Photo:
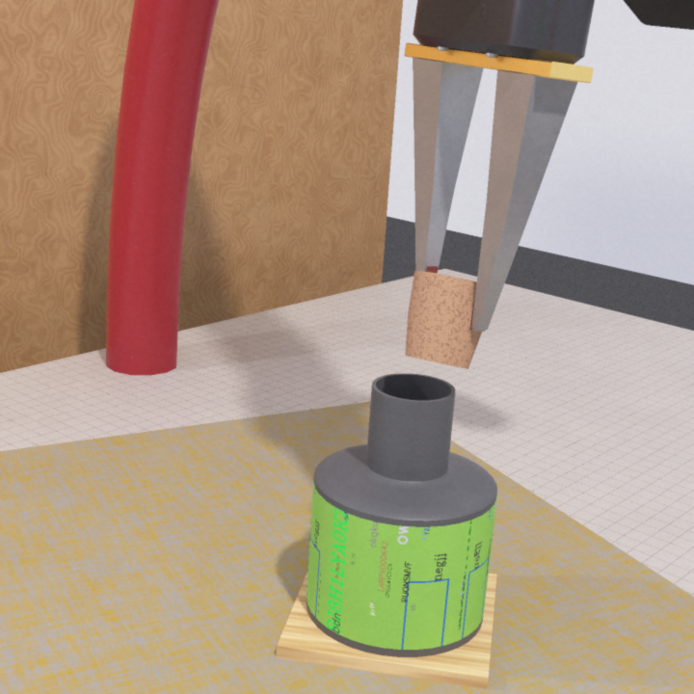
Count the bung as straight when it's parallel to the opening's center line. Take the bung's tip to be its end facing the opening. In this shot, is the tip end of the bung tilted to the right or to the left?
It's tilted to the left.

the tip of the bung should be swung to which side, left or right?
right

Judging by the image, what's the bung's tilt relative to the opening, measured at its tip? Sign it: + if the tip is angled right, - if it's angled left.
-7°

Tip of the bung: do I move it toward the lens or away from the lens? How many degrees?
Away from the lens, 17°

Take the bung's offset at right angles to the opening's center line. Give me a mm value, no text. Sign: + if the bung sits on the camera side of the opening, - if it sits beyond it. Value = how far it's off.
11.9

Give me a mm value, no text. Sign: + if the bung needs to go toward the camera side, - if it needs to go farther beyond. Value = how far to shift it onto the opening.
-11.9

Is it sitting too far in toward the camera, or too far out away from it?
Too far in toward the camera

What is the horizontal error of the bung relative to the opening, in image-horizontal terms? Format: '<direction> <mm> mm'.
right 9.1 mm

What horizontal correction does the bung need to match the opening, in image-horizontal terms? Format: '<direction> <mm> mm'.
left 9.1 mm
